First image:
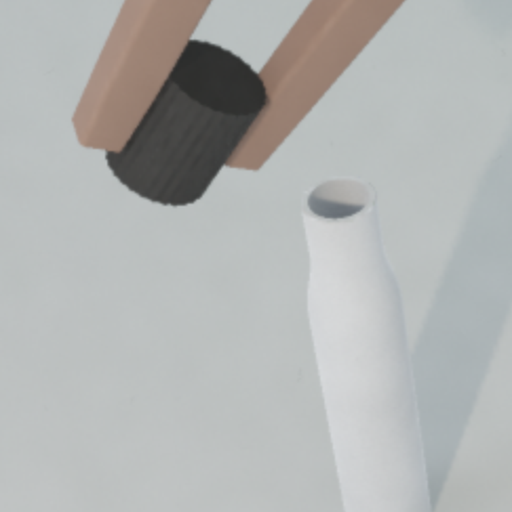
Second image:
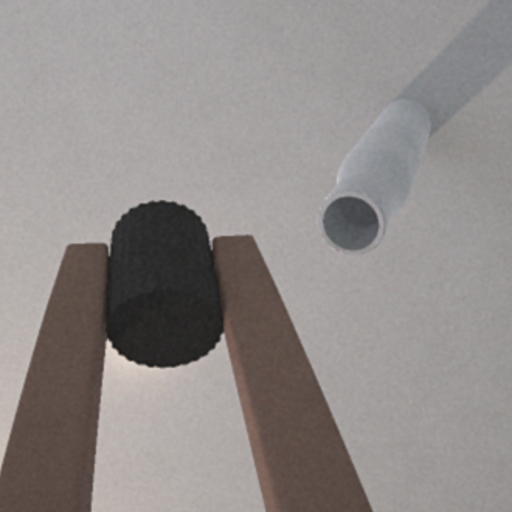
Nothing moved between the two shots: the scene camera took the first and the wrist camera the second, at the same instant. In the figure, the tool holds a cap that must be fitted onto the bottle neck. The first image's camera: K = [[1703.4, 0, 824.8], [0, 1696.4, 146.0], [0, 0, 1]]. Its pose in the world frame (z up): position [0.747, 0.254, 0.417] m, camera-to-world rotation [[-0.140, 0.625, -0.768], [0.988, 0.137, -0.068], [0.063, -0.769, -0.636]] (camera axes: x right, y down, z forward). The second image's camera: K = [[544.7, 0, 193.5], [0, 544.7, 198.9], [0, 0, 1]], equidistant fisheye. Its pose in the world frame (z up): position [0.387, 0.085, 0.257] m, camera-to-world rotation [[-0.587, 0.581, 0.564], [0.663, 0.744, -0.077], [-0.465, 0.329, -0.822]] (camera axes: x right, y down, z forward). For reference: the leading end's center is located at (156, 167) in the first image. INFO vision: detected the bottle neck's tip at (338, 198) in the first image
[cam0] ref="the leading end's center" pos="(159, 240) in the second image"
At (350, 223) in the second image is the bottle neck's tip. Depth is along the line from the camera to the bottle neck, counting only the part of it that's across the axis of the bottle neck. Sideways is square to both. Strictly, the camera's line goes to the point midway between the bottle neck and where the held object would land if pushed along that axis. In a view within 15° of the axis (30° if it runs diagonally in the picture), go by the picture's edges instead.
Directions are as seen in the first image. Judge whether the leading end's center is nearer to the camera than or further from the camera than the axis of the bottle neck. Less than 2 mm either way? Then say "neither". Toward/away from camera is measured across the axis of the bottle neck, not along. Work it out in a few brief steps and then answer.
The first image: leading end at (156, 167), bottle neck at (338, 198)
The second image: leading end at (159, 240), bottle neck at (350, 223)
Let g be the gap along the axis, d the offset away from the first image's camera, and s the offset to the right in the first image
s ≈ -39.2 mm
In the first image it looks 13.4 mm out along the axis: 0.76 g + 0.65 d + 0.04 s = 13.4
In the second image it looks 26.5 mm out along the axis: 0.43 g - 0.89 d - 0.14 s = 26.5
Solving: g = 28.2 mm, d = -10.0 mm
So: nearer
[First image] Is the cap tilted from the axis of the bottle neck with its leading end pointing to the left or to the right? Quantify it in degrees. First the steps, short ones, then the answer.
Leading end at (156, 167)
20 mm back along its center line: (196, 107)
If it were straight, that would be at (139, 99)
The difference has a component of 53.5 px to the right
At about 4.79 px/mm, that's 53.5 / 4.79 = 11.2 mm
Its back end leans asin(11.2 / 20) = 34° that way, so its leading end points to the left
So: 34° left
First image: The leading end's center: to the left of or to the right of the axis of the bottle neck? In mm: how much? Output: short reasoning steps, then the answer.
Leading end at (156, 167), bottle neck at (338, 198)
Gap along the axis ≈ 28.2 mm
Pushed straight on, it lands at (178, 256)
Its miss has a component of 168.5 px to the left
Scale that way ≈ 4.3 px/mm
Offset = 168.5 / 4.3 = 39.2 mm
So: 39.2 mm left
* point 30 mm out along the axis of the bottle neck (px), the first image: (323, 105)
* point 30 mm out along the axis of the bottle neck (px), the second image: (320, 275)
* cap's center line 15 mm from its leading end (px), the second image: (162, 282)
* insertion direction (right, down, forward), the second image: [0.46, -0.33, 0.82]
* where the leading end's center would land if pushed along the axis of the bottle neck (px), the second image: (210, 202)
